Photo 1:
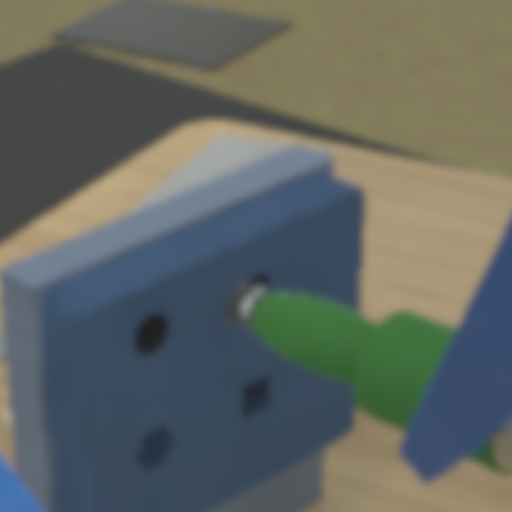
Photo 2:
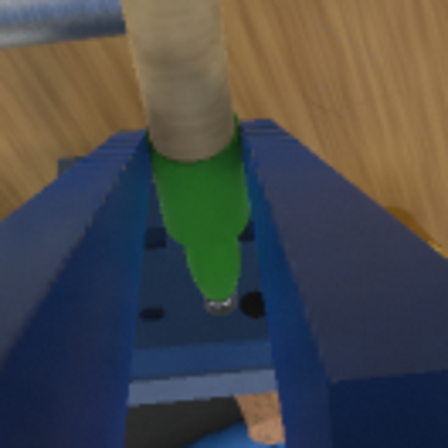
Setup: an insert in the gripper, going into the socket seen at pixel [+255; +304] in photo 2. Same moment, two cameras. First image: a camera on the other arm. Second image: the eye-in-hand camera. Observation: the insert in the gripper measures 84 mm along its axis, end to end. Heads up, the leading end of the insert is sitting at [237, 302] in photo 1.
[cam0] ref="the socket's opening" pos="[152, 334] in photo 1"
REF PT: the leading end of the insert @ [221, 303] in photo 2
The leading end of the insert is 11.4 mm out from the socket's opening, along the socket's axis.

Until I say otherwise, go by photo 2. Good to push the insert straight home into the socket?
No. Tilt the insert's rear end 2.0 degrees right and 2.7 degrees farther from the camera, pivoting on its leading end. Move the insert 7 mm right and 7 mm farther from the camera. Then slide it straight in.

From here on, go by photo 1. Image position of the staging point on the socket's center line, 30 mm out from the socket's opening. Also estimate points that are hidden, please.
[292, 410]

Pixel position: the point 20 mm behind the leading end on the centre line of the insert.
[341, 344]

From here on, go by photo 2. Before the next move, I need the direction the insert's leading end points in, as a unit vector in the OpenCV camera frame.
[0.08, 0.72, 0.68]

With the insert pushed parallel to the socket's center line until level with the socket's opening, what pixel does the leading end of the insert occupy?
[224, 335]

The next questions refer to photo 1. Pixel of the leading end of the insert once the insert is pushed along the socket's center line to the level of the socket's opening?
[186, 277]
